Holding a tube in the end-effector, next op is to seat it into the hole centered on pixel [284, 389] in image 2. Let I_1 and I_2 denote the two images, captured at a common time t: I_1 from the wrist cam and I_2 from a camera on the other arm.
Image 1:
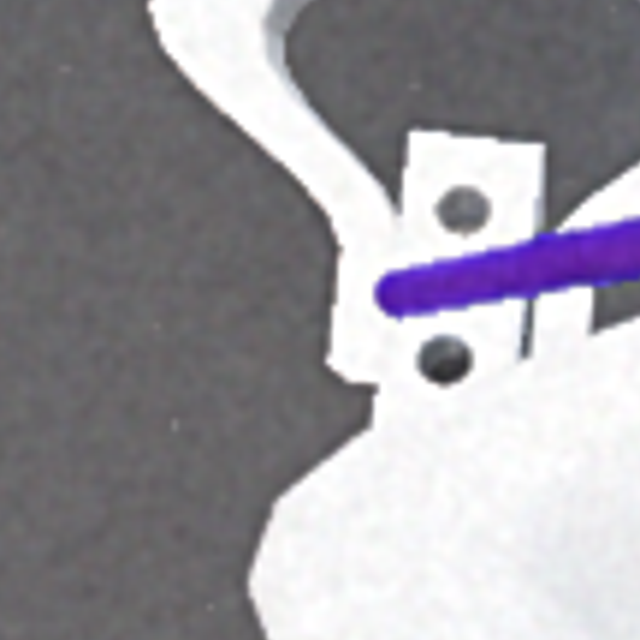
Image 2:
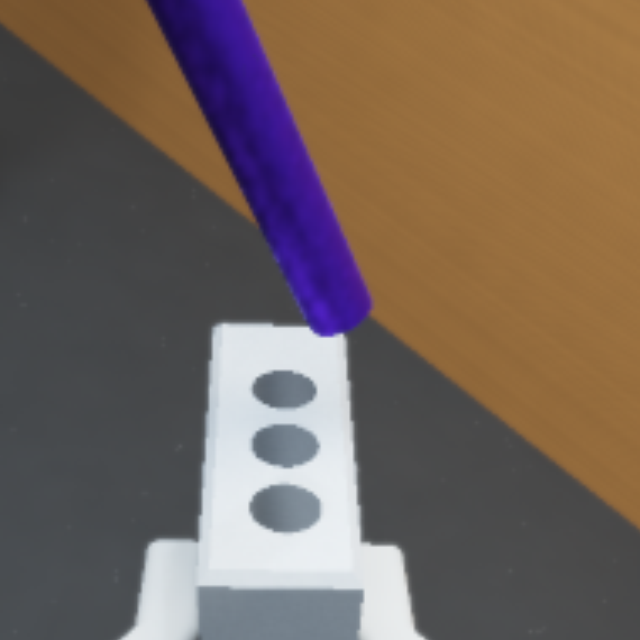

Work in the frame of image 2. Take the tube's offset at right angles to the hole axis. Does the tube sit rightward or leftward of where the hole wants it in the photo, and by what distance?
Rightward, 5.4 mm

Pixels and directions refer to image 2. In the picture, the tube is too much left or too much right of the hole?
Too much right

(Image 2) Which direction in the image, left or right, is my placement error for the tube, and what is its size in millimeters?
Right, 5.4 mm

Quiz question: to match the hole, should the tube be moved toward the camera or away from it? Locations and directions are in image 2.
Away from it

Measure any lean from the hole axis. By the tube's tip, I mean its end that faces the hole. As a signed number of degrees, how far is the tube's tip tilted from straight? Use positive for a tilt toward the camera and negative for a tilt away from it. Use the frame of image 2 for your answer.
-2°

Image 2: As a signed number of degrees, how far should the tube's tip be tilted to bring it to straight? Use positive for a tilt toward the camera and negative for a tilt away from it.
+2°

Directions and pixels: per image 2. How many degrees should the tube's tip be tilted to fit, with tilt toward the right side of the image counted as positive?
-27°
